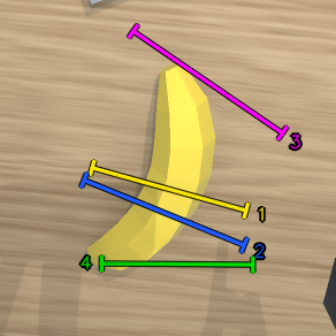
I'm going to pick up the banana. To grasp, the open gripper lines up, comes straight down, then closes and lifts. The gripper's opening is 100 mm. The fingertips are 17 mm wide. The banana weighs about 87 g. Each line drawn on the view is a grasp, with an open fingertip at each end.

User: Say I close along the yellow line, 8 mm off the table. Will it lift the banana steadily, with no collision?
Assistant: Yes
